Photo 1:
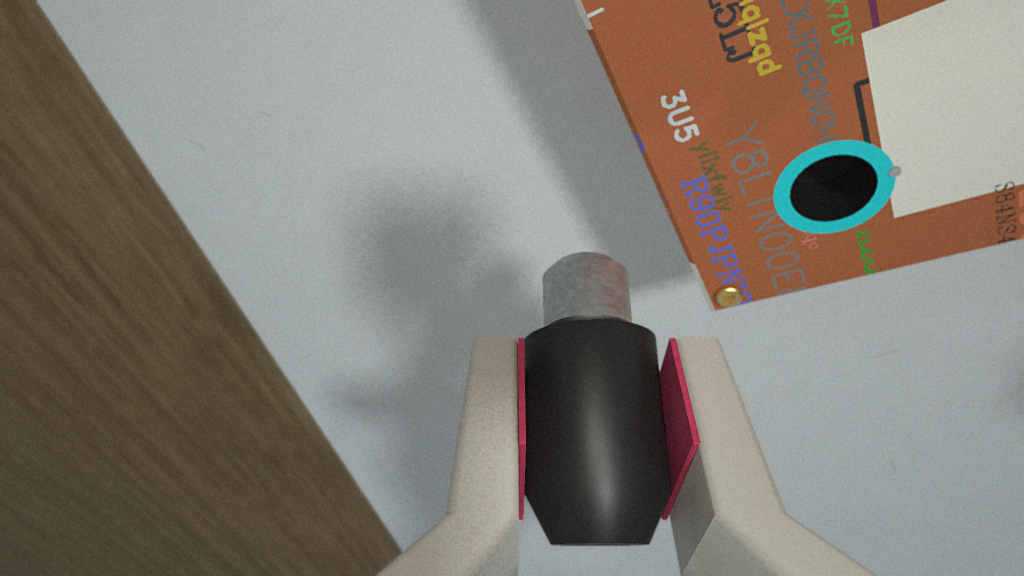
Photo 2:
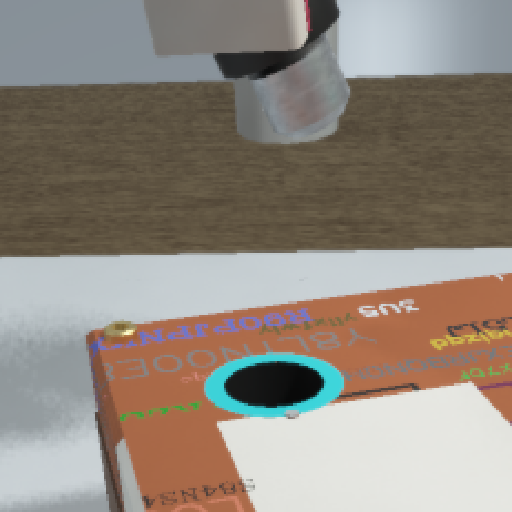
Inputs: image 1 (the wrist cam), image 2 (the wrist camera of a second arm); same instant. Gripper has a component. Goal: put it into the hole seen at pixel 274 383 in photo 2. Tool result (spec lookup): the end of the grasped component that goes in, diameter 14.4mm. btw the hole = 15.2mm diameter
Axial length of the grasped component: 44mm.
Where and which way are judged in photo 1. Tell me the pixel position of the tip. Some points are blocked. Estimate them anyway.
(584, 265)

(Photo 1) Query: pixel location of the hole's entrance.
(832, 189)

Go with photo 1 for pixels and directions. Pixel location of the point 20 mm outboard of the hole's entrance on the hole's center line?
(858, 256)

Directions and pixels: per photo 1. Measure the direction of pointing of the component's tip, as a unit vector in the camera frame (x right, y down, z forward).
[0.00, -0.91, 0.41]

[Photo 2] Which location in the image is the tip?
(317, 122)

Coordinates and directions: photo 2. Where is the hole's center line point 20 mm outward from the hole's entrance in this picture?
(268, 255)

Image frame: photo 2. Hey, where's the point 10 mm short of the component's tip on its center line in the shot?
(291, 66)

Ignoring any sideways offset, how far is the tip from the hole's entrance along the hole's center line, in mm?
27 mm

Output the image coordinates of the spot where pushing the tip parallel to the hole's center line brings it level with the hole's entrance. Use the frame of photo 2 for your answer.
(319, 273)

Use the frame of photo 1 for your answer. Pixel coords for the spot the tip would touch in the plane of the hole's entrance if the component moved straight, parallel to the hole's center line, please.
(595, 180)

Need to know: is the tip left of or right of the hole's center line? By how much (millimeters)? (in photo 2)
right, 8 mm

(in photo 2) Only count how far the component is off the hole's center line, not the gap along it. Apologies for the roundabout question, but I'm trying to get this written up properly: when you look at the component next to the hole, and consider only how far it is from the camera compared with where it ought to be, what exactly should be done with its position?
Move it closer to the camera

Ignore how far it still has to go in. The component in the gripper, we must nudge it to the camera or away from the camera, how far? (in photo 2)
To the camera, 44 mm.

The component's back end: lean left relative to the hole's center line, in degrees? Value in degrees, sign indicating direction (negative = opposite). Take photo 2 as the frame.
24

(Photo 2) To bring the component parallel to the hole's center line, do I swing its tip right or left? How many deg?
left, 24°

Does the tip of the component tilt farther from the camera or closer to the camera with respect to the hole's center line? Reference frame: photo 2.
farther

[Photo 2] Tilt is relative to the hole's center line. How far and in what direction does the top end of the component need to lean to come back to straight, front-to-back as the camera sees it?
4° away from the camera

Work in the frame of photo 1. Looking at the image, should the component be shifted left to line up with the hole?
No

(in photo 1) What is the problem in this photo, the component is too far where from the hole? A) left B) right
A
